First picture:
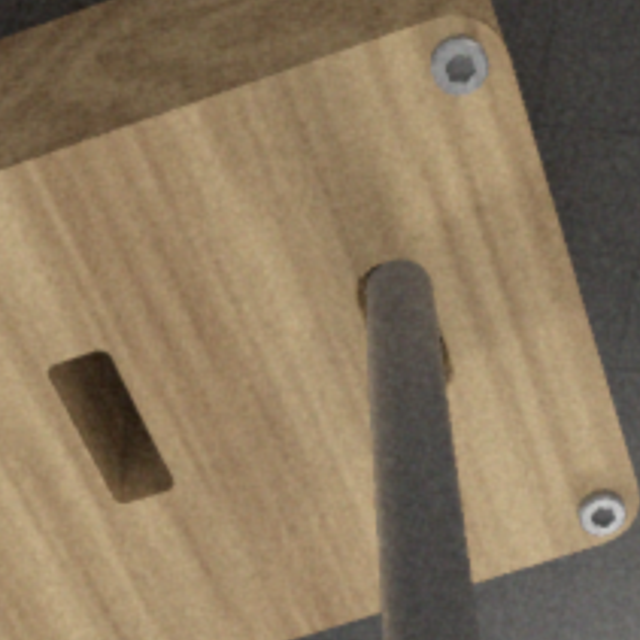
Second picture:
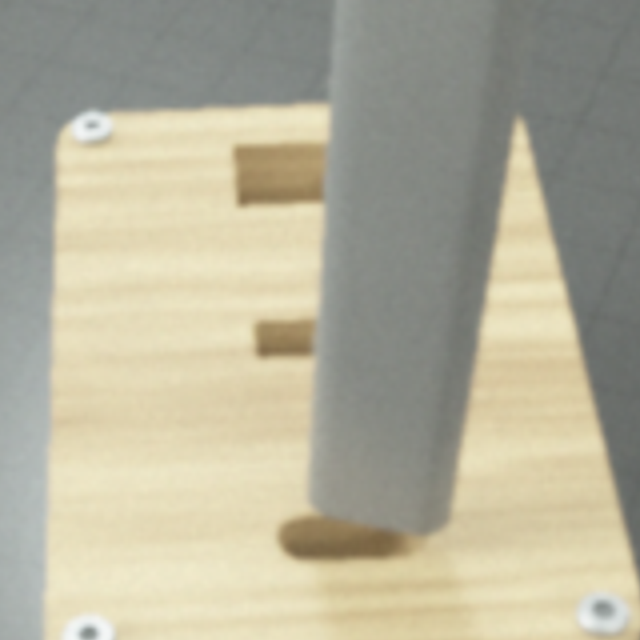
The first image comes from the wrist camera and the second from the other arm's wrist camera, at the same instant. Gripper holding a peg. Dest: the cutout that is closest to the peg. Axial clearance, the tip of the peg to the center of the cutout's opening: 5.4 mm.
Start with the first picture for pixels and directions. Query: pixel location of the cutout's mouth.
[405, 333]

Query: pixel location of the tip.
[400, 333]

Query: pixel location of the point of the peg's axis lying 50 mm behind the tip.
[422, 575]

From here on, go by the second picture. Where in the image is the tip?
[378, 504]

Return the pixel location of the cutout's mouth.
[352, 535]

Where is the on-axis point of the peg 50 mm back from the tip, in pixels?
[417, 152]

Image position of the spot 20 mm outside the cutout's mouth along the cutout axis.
[358, 420]

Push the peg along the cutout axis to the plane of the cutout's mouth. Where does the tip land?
[375, 534]

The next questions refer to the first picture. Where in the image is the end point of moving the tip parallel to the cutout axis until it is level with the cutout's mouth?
[397, 311]

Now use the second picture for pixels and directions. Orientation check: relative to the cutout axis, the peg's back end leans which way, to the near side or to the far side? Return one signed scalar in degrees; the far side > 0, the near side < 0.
1.3

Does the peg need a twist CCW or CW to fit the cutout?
It needs an 18.3° twist CCW.

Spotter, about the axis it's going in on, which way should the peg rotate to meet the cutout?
Counterclockwise

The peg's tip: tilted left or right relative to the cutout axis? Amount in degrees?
Left, 1.6°

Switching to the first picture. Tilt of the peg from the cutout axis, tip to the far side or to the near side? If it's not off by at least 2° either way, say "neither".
neither
